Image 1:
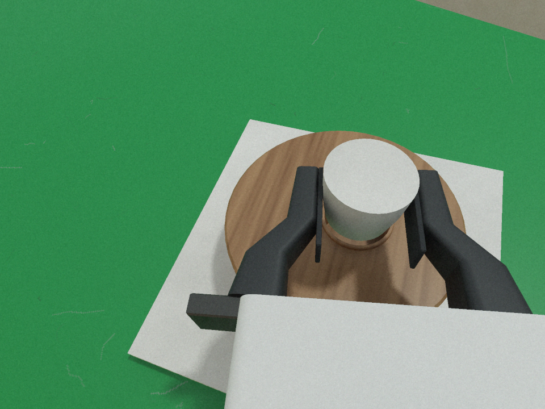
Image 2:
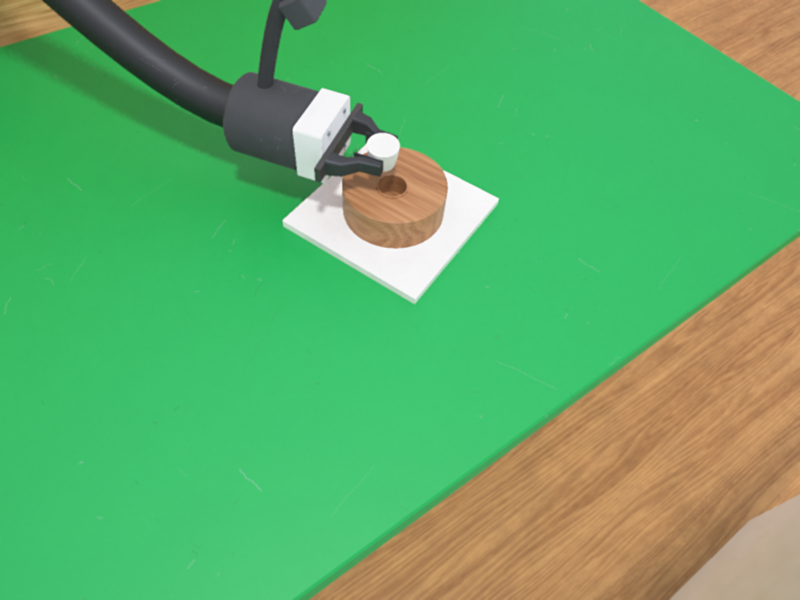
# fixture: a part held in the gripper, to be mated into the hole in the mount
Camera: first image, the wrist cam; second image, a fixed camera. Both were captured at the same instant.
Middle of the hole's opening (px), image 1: (357, 215)
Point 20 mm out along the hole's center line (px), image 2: (393, 169)

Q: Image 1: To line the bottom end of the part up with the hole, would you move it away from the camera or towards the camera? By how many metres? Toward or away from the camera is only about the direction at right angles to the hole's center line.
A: 0.0123 m away

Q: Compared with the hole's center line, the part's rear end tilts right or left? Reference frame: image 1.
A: Right

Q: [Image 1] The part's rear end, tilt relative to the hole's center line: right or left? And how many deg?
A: 3 deg right
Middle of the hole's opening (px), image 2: (392, 185)
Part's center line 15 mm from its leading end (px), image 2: (383, 150)
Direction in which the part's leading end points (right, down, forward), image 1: [0.00, 0.55, 0.83]
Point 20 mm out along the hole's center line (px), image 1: (364, 188)
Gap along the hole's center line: 0.0222 m
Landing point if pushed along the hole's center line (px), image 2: (381, 179)
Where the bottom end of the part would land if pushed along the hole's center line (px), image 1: (350, 240)
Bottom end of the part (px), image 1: (357, 212)

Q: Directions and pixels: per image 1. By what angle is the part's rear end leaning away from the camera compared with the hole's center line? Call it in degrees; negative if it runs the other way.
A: +2

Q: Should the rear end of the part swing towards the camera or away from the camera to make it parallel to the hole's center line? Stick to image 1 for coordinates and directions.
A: Towards
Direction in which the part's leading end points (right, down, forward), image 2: [-0.05, 0.51, 0.86]
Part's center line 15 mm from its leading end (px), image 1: (366, 187)
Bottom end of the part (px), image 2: (382, 162)
